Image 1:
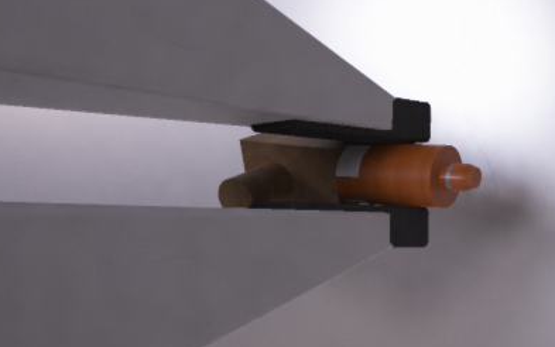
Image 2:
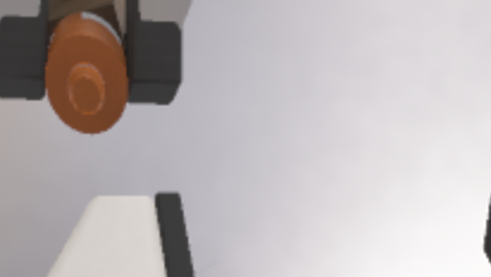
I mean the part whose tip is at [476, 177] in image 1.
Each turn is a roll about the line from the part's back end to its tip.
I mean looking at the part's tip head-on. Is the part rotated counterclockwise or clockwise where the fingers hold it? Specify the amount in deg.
Counterclockwise, 18°
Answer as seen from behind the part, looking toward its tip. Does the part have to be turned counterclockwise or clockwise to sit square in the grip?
Counterclockwise
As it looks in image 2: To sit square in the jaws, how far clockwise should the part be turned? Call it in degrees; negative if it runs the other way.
18
